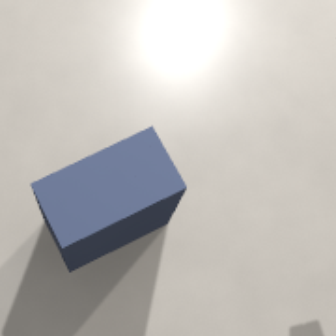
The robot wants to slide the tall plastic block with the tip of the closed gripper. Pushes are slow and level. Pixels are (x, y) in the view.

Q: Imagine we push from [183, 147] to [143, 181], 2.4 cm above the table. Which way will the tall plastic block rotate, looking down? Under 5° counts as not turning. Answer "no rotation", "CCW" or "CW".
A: no rotation
